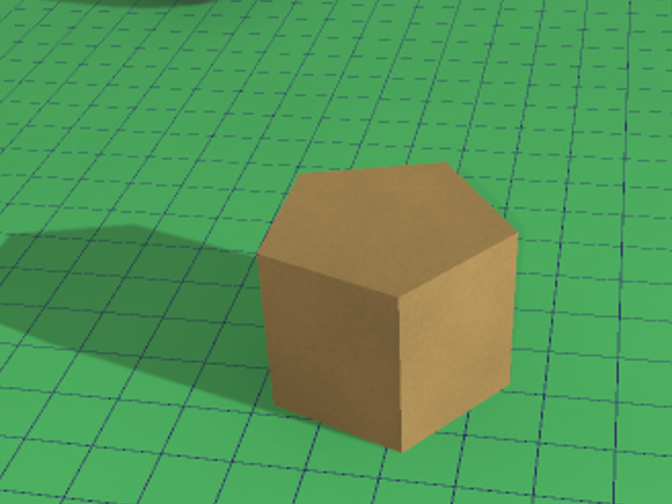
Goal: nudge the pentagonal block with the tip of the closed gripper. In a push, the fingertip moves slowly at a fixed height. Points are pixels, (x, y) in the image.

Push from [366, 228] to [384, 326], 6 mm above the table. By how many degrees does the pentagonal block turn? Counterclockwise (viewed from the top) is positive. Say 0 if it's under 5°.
0
